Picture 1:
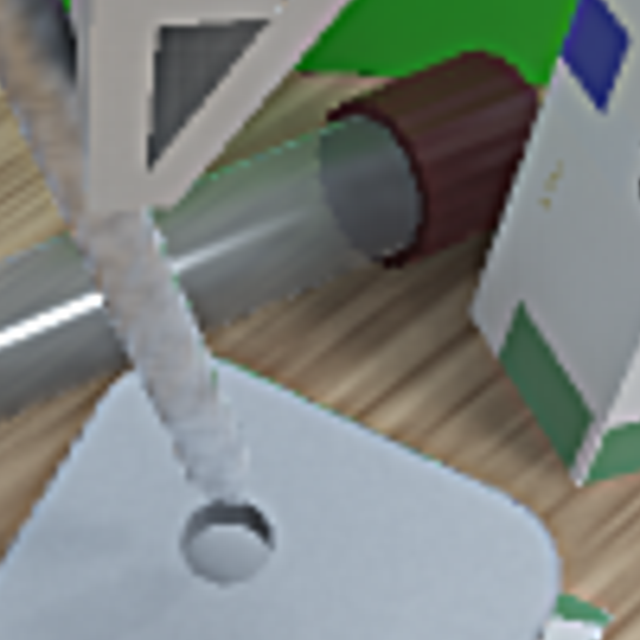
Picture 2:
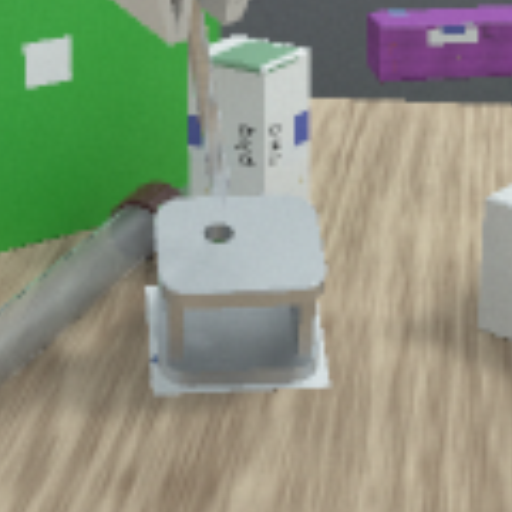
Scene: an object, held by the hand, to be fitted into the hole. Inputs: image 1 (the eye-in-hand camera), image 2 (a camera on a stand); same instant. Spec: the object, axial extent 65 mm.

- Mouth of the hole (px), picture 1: [226, 541]
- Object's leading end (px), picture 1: [234, 502]
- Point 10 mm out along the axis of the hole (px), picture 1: [225, 483]
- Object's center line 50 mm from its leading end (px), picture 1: [50, 87]
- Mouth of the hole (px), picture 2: [218, 233]
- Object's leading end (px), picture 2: [222, 205]
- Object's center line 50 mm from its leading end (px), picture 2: [193, 15]
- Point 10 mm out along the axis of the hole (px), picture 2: [219, 196]
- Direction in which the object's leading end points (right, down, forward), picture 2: [0.08, 0.65, 0.76]
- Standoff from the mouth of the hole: 7.6 mm
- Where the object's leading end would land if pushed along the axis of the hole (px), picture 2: [222, 233]
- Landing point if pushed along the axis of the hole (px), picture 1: [235, 546]
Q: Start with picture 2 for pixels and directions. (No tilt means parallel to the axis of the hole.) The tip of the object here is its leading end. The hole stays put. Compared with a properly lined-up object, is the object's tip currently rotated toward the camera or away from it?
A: The tip is rotated 5° away from the camera.
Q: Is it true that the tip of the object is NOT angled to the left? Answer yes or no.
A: yes
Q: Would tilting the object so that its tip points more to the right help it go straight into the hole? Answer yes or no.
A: no
